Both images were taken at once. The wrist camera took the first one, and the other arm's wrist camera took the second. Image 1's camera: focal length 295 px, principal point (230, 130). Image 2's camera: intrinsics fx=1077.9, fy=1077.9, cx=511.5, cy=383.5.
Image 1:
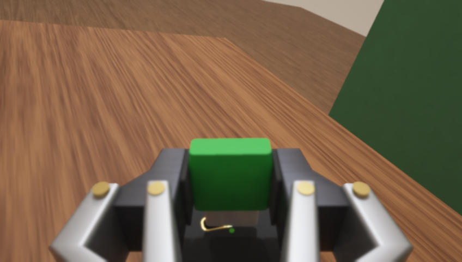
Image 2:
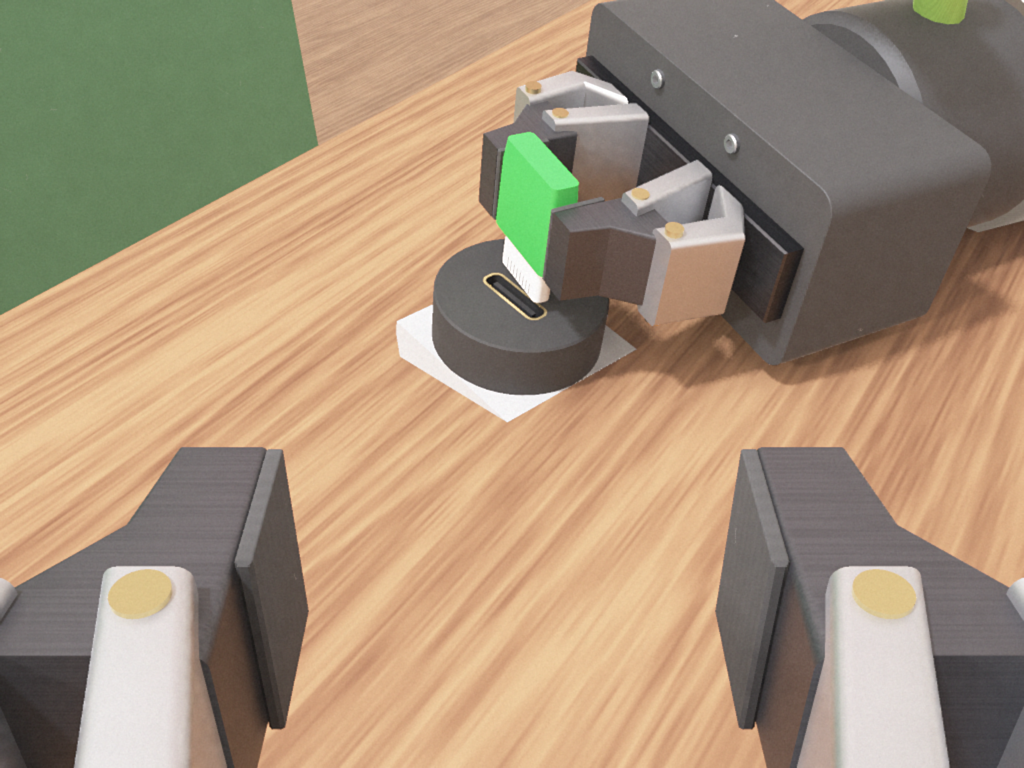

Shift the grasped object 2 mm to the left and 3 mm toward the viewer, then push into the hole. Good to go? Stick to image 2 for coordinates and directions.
Not yet. Roll the grasped object 13 degrees anticlockwise, as seen from its tail end. Then make that move, and push it straight in.
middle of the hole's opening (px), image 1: (228, 219)
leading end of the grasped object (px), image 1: (231, 221)
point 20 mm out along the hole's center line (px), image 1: (228, 185)
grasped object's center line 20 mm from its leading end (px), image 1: (231, 185)
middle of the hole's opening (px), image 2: (514, 296)
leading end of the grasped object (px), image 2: (525, 279)
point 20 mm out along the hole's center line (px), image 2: (521, 236)
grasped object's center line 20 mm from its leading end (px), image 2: (534, 219)
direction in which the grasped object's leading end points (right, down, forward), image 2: [-0.11, 0.71, 0.70]
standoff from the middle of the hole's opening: 4 mm
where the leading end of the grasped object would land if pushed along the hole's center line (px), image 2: (523, 290)
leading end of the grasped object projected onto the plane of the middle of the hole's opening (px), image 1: (231, 227)
